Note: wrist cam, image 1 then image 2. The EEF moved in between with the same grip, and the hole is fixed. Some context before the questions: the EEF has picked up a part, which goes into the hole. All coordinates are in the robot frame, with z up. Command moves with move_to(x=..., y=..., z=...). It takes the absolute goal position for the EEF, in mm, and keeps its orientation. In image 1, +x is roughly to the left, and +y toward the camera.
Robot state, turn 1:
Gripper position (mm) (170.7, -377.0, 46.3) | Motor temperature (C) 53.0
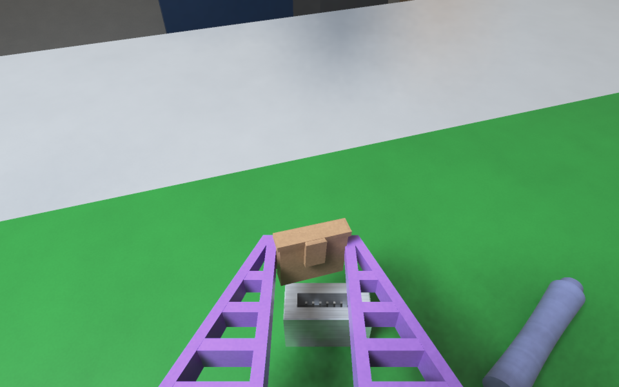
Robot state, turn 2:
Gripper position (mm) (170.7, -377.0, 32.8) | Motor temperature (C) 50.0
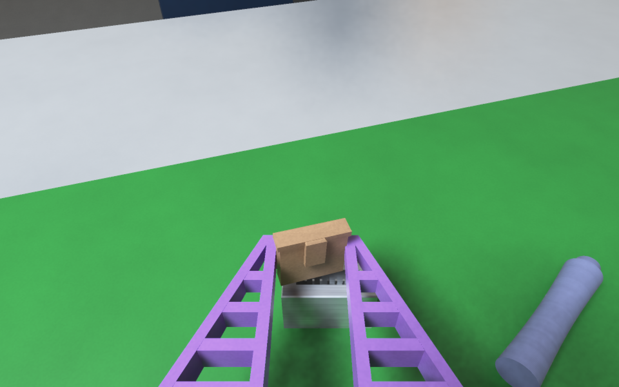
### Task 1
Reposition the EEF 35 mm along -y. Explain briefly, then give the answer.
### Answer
Now at (170.7, -377.0, 32.8)
Move by (0.0, -35.0, 0.0)
x: 170.7 + 0.0 = 170.7
y: -377.0 - 35.0 = -412.0
z: 32.8 + 0.0 = 32.8
=> move_to(x=170.7, y=-412.0, z=32.8)
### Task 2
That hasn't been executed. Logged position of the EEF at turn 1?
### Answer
(170.7, -377.0, 46.3)
